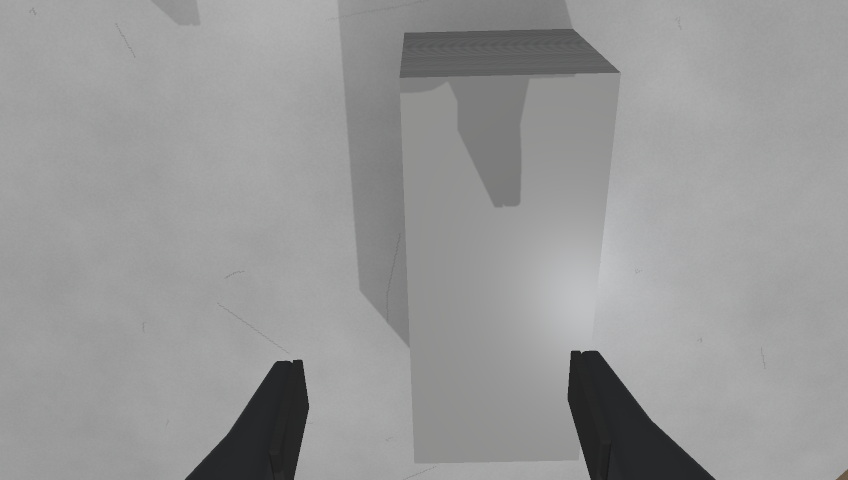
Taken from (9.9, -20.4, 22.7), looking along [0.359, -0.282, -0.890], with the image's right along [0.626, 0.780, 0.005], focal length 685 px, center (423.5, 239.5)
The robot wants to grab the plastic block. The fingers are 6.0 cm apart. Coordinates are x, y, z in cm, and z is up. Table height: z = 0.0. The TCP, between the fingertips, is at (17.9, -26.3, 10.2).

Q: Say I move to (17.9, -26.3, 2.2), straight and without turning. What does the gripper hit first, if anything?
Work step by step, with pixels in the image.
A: Path of the gripper's tip: (437, 378) to (431, 225)
Height above the table: 10.2 cm to 2.2 cm
After 4.4 cm, a finger hits the plastic block at (543, 297).
Answer: The plastic block

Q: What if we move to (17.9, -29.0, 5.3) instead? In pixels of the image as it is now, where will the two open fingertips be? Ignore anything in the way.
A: (266, 322) and (463, 315)

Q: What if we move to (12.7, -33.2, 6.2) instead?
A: (21, 300) and (232, 293)

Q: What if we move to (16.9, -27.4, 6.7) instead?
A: (270, 296) and (490, 289)

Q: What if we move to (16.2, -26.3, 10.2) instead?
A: (252, 334) and (525, 325)

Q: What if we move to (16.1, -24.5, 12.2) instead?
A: (295, 340) and (619, 329)

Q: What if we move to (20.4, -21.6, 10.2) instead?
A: (536, 345) and (807, 336)
